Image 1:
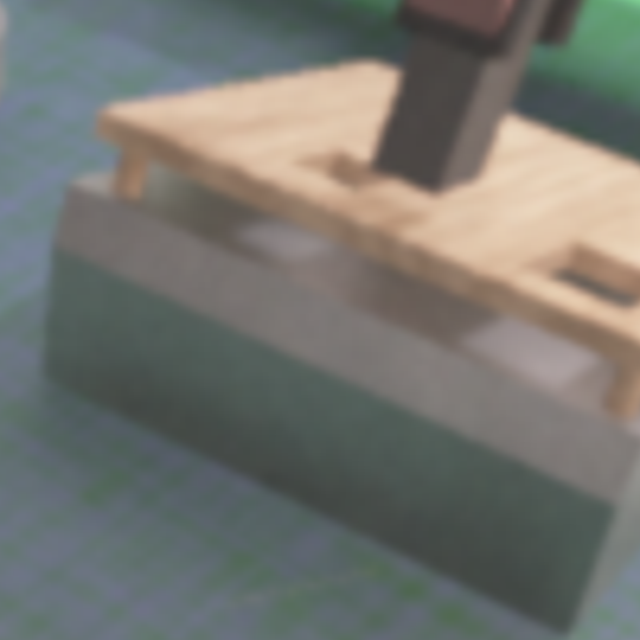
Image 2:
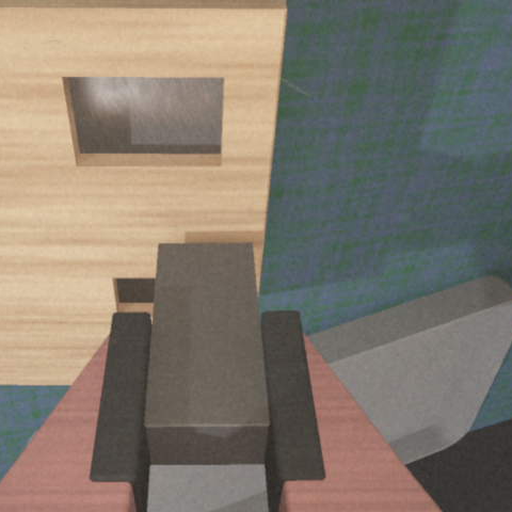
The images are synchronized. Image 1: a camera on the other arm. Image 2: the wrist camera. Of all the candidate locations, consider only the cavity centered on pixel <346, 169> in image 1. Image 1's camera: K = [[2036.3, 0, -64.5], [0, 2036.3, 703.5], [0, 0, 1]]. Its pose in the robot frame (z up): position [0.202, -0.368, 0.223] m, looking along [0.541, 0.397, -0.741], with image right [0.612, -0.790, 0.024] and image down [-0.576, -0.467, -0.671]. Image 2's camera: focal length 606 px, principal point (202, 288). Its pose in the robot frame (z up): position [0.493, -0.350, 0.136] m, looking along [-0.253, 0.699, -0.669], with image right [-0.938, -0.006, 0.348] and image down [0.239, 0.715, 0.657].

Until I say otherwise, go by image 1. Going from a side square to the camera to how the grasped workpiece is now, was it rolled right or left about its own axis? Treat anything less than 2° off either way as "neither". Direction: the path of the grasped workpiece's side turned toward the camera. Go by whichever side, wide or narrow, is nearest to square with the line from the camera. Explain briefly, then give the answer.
Across its leading end, its midline runs from (389, 162) to (458, 190)
Square to the camera, that would run from (386, 164) to (460, 188)
So it's rolled about 18° left
Answer: left
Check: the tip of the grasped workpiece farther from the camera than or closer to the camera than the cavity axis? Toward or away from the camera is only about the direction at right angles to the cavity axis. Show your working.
Image 1: leading end at (423, 176), cavity at (346, 169)
Image 2: leading end at (205, 263), cavity at (157, 297)
Let g be the gap along the axis, d the offset away from image 1's camera, and s the offset to the right in image 1
s ≈ 11.6 mm
In image 1 it looks 2.3 mm out along the axis: 0.97 g + 0.23 d = 2.3
In image 2 it looks 9.3 mm across the axis (right is positive): -0.91 d - 0.42 s = 9.3
Solving: g = 6.1 mm, d = -15.6 mm
Answer: closer
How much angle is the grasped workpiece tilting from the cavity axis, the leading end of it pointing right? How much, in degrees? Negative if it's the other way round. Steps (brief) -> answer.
Leading end at (423, 176)
10 mm back along its center line: (447, 112)
If it were straight, that would be at (447, 112)
The difference has a component of 0.0 px right
At about 6.79 px/mm, that's 0.0 / 6.79 = 0.0 mm
Its tail end leans asin(0.0 / 10) = 0° that way
Answer: 0
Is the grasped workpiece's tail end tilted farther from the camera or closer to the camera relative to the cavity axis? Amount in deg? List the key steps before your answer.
If it were straight, the grasped workpiece would be seen about 77° from end-on
It's seen about 77° from end-on
Its tail end leans 77 - 77 = 0°
Answer: 0°
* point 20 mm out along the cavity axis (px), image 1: (390, 45)
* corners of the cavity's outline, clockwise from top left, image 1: (286, 161), (337, 148), (405, 176), (356, 190)
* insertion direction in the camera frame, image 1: [-0.23, 0.83, 0.51]
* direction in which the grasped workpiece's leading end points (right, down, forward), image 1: [-0.23, 0.83, 0.51]
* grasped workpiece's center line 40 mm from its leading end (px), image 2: (207, 434)
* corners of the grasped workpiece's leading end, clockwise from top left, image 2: (158, 242), (252, 241), (249, 283), (161, 284)
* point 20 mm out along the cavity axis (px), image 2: (152, 366)
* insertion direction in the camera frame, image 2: [0.00, -0.70, 0.72]
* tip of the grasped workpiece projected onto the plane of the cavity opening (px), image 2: (205, 244)
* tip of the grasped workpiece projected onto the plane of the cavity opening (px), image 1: (409, 215)
